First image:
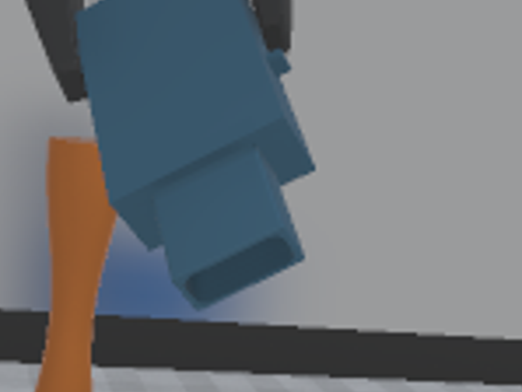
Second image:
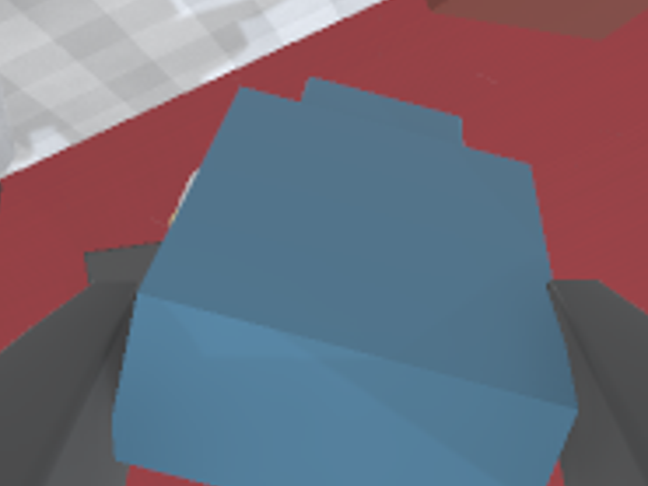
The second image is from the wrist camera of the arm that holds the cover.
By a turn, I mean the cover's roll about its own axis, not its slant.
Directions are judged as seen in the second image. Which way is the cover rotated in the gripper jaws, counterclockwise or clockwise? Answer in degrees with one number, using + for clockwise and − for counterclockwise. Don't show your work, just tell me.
15
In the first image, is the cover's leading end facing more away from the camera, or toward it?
toward
